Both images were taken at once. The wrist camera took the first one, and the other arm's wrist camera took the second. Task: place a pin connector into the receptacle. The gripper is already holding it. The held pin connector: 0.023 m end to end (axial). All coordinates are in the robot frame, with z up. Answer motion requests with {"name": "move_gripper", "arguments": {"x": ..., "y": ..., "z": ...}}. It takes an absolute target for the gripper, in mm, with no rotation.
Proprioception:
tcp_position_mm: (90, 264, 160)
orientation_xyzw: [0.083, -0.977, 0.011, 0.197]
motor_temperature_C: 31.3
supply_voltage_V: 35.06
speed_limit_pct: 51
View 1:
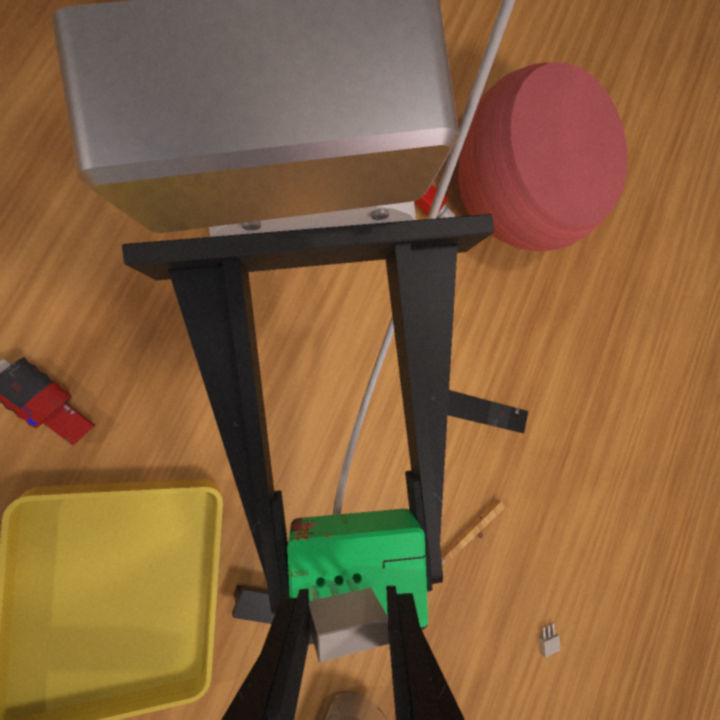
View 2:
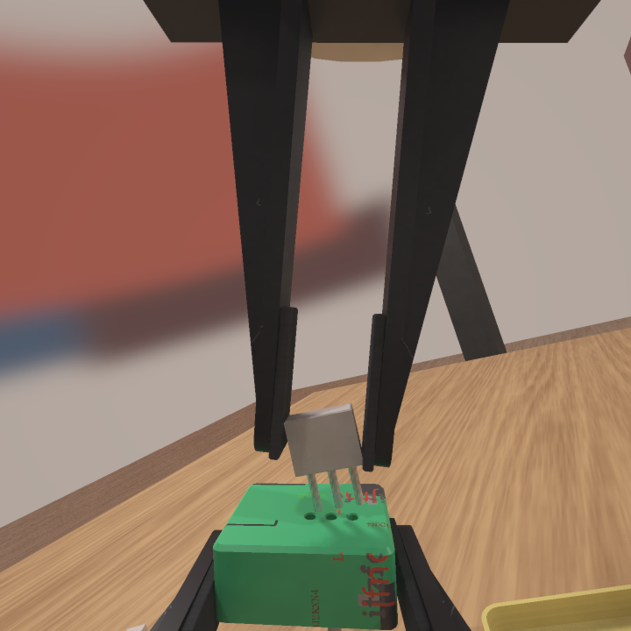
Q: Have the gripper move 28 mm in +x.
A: {"name": "move_gripper", "arguments": {"x": 118, "y": 264, "z": 160}}
